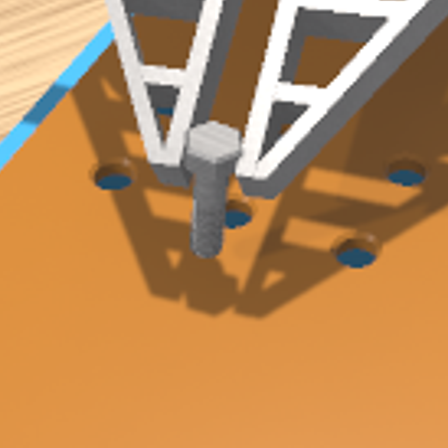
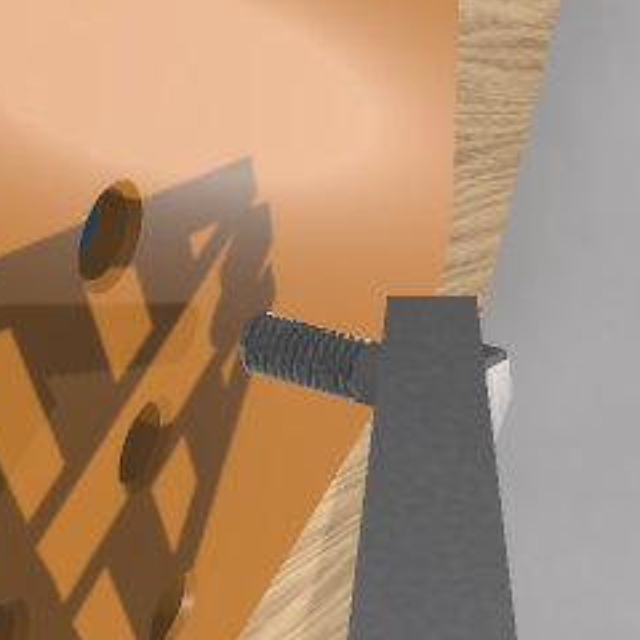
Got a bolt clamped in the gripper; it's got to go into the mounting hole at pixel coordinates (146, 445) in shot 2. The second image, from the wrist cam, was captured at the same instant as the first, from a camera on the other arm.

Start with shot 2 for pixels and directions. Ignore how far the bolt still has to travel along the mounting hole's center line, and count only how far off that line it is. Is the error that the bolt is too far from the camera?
Yes

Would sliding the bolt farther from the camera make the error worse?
Yes

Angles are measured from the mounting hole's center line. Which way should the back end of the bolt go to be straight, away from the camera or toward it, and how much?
Away from the camera, 7 degrees.

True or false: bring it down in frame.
True

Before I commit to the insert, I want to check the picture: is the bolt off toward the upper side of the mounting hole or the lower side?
It's off toward the upper side in the picture.

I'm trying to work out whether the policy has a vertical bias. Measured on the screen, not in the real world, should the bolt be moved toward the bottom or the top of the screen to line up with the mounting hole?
Bottom
